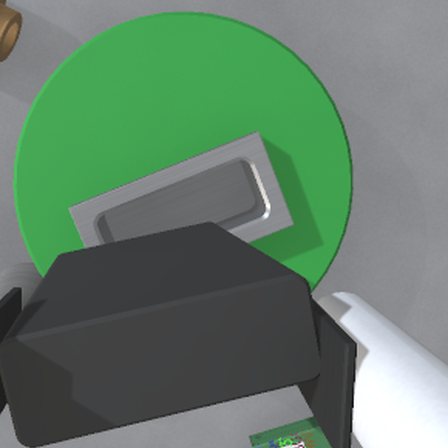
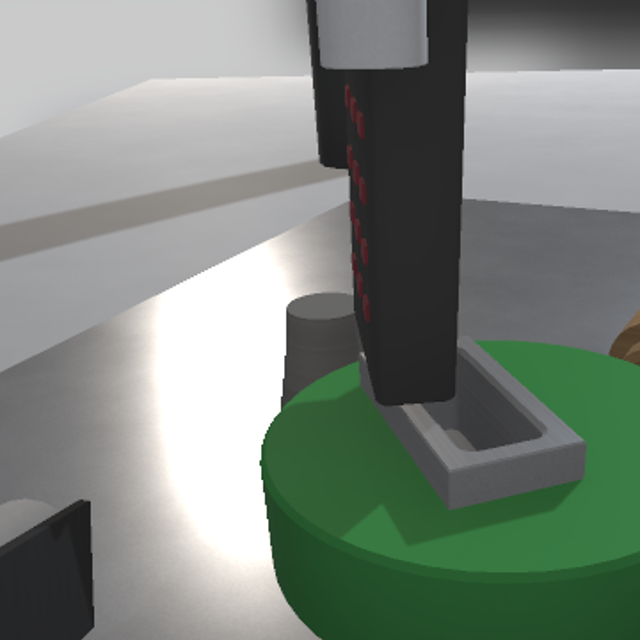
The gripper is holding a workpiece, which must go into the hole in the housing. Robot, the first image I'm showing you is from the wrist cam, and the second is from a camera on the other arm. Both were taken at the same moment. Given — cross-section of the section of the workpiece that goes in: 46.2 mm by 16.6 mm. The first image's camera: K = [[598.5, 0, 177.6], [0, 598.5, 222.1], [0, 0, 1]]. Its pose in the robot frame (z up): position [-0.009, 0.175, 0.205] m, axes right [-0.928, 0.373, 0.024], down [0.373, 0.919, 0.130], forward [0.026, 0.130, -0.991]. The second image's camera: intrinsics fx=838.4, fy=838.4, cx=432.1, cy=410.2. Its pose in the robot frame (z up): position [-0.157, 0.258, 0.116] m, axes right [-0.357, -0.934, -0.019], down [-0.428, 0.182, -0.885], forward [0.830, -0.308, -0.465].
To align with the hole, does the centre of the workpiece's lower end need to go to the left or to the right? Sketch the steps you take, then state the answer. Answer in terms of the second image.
Tip at (400, 352), hole at (460, 392)
Gap along the axis ≈ 4.5 mm
Pushed straight in, it lands at (401, 370)
Its miss has a component of 58.2 px to the left
Scale that way ≈ 4.49 px/mm
Offset = 58.2 / 4.49 = 13.0 mm
=> right

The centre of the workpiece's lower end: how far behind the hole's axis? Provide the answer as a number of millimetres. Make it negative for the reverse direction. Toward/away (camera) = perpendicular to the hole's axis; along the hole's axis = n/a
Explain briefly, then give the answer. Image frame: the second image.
Tip at (400, 352), hole at (460, 392)
Gap along the axis ≈ 4.5 mm
Pushed straight in, it lands at (401, 370)
Its miss has a component of 23.1 px away from the viewer
Scale that way ≈ 1.95 px/mm
Offset = 23.1 / 1.95 = 11.8 mm
=> +11.8

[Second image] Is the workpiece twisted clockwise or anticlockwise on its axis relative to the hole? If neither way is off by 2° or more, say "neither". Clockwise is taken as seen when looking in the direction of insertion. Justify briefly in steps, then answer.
Across its tip, its midline runs from (366, 354) to (433, 349)
Matched to the hole, that would run from (368, 357) to (432, 347)
So it's rolled about 10° clockwise
=> clockwise

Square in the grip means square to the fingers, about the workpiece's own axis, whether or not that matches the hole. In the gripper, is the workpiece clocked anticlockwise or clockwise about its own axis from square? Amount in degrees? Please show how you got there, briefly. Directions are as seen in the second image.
Across its tip, its midline runs from (366, 354) to (433, 349)
Square in the fingers, that would run from (366, 351) to (434, 353)
So it's rolled about 13° anticlockwise
=> 13° anticlockwise

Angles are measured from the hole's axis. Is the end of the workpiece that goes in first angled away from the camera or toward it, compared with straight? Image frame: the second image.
away

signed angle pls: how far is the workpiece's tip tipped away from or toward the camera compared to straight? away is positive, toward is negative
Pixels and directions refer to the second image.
+4°

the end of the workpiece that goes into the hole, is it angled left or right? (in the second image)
left

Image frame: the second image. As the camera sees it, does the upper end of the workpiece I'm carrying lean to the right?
Yes
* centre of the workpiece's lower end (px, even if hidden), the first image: (141, 265)
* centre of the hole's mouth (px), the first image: (182, 216)
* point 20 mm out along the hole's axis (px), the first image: (184, 226)
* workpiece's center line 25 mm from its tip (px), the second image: (399, 247)
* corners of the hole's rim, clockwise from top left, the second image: (387, 357), (456, 346), (547, 433), (464, 451)
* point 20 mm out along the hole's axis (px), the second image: (459, 304)
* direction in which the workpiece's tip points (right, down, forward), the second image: [-0.01, 0.85, 0.53]
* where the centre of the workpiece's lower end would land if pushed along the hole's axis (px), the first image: (142, 262)
